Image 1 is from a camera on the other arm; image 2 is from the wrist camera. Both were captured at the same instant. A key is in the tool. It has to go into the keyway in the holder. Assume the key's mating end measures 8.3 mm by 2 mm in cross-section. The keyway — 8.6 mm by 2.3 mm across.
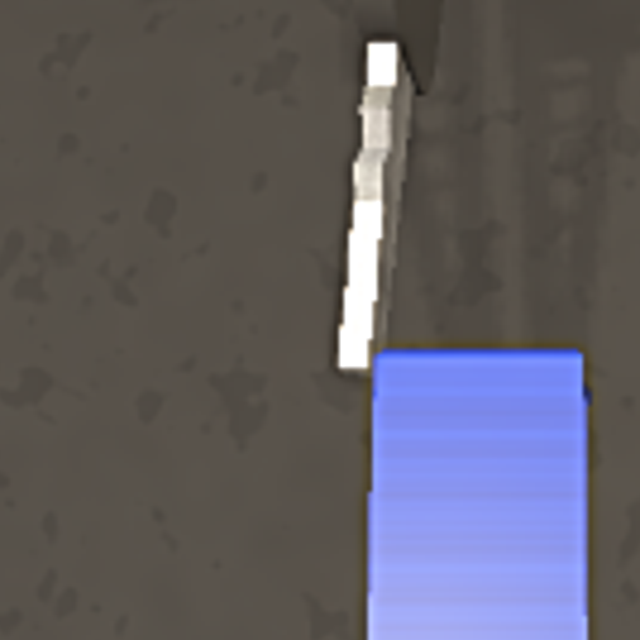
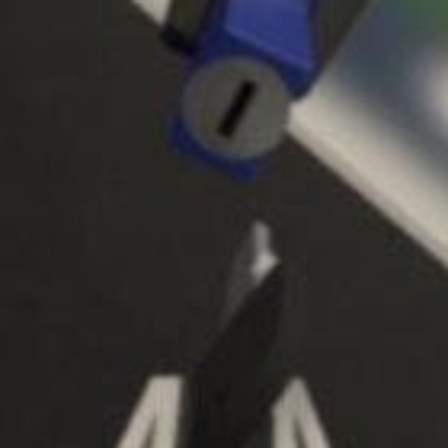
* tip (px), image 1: [356, 372]
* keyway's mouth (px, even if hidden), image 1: [482, 399]
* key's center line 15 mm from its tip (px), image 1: [378, 178]
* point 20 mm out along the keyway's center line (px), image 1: [484, 123]
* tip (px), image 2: [257, 232]
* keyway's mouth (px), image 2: [237, 109]
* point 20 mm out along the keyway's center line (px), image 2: [229, 177]
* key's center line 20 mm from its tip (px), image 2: [248, 302]
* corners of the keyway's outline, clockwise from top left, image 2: [243, 77], [259, 85], [230, 139], [215, 132]
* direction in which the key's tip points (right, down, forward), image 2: [0.04, -0.40, 0.92]
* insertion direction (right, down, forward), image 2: [0.01, -0.51, 0.86]
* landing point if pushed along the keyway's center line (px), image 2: [258, 210]
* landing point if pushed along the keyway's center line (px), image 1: [353, 453]
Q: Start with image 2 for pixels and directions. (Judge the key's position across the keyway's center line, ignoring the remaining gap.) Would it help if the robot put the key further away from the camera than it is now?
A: No
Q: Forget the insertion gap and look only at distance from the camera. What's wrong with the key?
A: Too far from the camera.
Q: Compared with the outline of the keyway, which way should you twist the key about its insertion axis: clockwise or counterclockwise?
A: Twist it counterclockwise.
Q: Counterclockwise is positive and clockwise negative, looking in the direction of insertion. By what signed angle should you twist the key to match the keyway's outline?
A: +6°
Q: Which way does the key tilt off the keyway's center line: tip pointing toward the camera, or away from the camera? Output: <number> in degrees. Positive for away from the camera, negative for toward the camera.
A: +7
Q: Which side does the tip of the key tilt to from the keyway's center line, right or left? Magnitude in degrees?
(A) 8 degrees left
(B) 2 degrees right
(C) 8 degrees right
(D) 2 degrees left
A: B
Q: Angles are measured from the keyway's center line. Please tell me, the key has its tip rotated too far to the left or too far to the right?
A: Too far to the right.
